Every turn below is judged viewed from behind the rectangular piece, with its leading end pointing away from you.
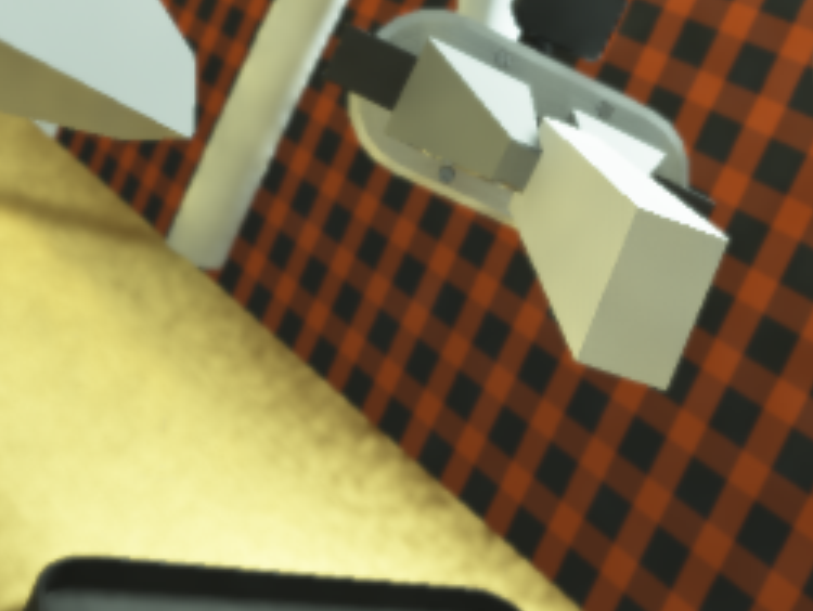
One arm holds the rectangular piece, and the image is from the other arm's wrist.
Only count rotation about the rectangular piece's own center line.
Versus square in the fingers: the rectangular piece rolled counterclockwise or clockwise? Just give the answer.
Clockwise
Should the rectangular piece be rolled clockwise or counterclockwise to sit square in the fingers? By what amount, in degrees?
Counterclockwise, 5.2 deg
